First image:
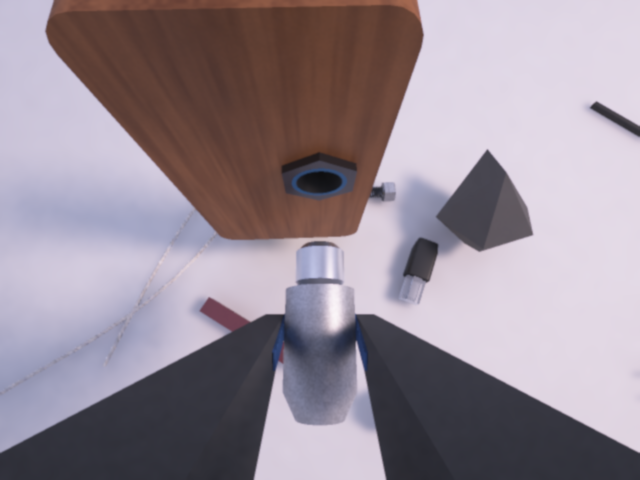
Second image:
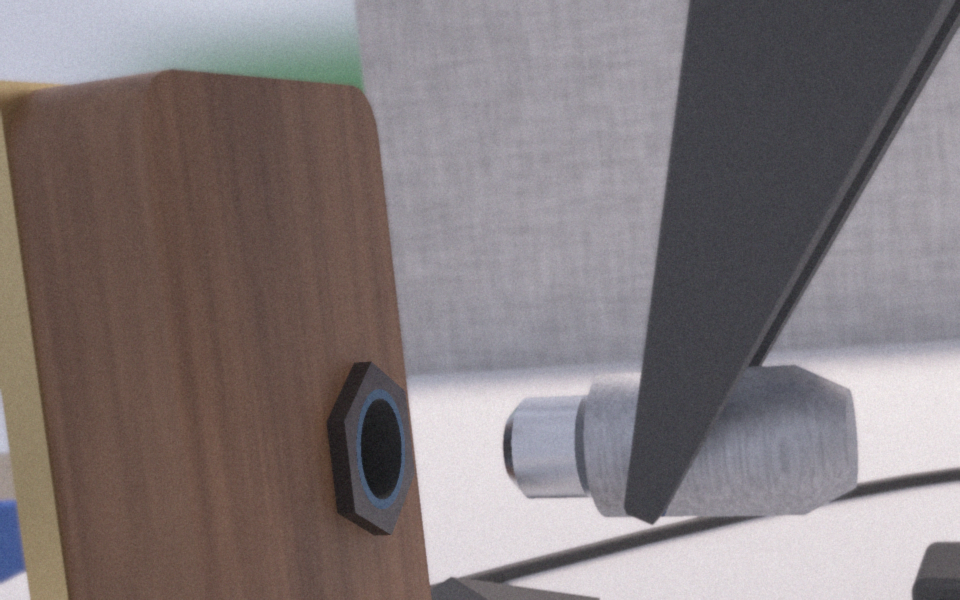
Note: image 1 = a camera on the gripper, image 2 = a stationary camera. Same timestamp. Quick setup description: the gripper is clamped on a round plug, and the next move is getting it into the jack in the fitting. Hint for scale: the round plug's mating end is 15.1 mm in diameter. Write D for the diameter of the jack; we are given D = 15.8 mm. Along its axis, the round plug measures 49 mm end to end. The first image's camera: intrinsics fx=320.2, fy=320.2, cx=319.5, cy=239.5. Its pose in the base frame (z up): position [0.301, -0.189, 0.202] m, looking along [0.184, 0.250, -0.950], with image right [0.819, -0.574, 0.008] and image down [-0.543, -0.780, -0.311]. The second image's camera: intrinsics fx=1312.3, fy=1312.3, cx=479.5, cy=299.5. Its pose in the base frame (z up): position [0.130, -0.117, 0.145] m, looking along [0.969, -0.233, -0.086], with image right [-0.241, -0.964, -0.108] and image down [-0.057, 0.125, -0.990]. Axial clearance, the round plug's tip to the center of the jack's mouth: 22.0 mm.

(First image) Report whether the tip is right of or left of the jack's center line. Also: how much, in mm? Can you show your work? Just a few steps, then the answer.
Tip at [319, 246], jack at [319, 183]
Gap along the axis ≈ 22.0 mm
Pushed straight in, it lands at [317, 183]
Its miss has a component of 1.9 px left
Scale that way ≈ 2.95 px/mm
Offset = 1.9 / 2.95 = 0.6 mm
Answer: Left, 0.6 mm
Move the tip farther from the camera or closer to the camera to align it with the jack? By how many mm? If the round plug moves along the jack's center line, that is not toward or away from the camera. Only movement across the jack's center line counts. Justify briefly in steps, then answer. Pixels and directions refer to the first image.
The first image: tip at [319, 246], jack at [319, 183]
The second image: tip at [515, 448], jack at [381, 448]
Let g be the gap along the axis, d the offset away from the first image's camera, and s the offset to the right in the first image
s ≈ -0.6 mm
In the first image it looks 19.7 mm out along the axis: 0.88 g + 0.47 d = 19.7
In the second image it looks 0.7 mm across the axis (down is positive): 0.97 d - 0.23 s = 0.7
Solving: g = 22.1 mm, d = 0.6 mm
Answer: Closer, 0.6 mm
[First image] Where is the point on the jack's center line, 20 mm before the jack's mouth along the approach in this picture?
[321, 239]
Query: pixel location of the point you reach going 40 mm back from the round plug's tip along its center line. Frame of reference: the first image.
[319, 383]
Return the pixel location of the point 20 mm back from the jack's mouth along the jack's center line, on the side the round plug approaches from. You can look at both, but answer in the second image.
[503, 443]
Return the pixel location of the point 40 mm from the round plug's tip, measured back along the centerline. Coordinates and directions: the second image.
[785, 440]
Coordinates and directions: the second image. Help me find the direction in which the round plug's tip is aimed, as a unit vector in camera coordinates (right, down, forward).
[-0.93, 0.07, 0.37]
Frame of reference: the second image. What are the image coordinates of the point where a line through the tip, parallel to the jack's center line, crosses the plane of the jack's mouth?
[380, 453]
